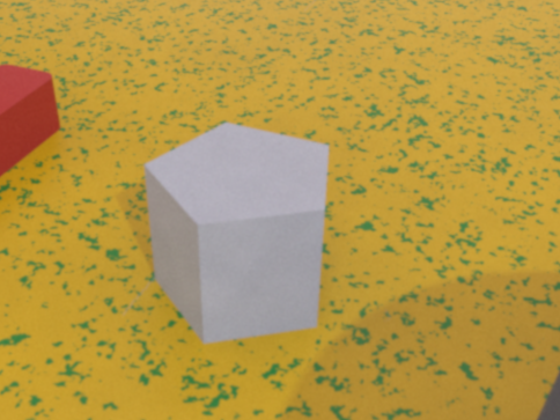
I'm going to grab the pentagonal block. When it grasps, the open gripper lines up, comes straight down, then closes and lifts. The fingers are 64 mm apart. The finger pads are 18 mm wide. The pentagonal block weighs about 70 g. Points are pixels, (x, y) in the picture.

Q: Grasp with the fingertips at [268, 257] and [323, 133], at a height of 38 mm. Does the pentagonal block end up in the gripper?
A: Yes
